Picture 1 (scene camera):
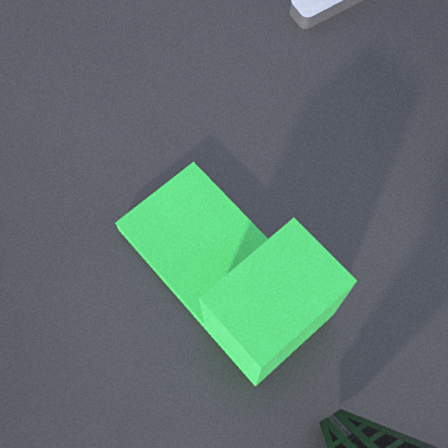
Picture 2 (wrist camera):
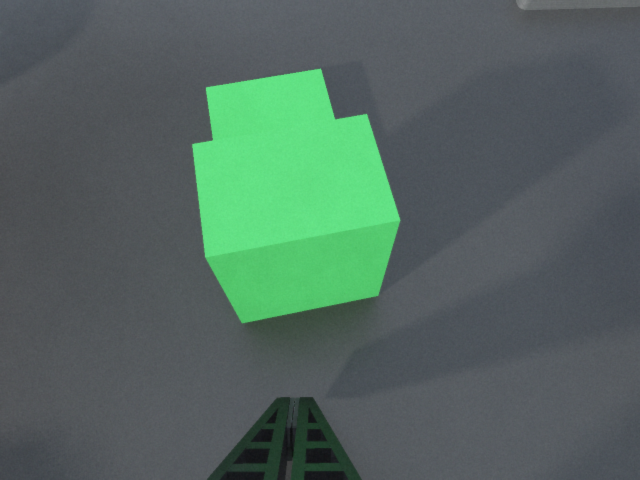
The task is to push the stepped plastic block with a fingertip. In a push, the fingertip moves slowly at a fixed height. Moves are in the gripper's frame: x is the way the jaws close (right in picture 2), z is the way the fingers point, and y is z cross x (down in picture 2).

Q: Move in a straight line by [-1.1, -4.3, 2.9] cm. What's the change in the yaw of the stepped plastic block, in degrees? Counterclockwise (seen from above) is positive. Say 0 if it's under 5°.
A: -12

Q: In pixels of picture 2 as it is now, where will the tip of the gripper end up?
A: [269, 267]
